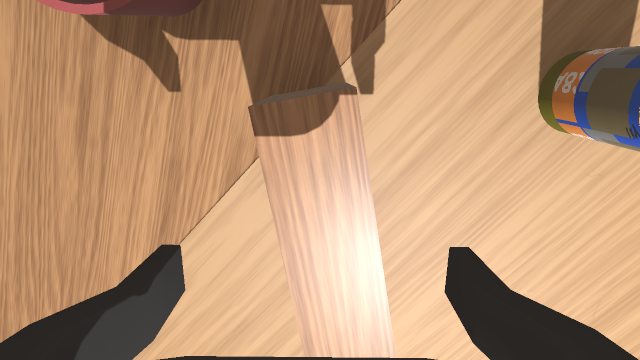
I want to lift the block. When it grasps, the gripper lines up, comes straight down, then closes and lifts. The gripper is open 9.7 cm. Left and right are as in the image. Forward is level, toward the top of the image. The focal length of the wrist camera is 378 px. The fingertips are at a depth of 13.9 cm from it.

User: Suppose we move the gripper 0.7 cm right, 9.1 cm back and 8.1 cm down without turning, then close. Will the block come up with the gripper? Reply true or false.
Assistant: false

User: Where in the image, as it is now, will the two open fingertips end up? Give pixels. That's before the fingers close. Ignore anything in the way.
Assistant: (252, 331) and (403, 332)

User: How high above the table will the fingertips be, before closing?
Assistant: 3.7 cm

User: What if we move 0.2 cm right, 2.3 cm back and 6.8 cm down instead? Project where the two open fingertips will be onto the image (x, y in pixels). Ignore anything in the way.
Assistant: (233, 244) and (407, 246)

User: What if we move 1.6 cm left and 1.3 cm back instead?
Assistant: (144, 299) and (401, 301)

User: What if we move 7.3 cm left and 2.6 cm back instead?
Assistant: (1, 328) and (251, 330)

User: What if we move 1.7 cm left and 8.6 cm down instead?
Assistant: (206, 194) and (371, 196)
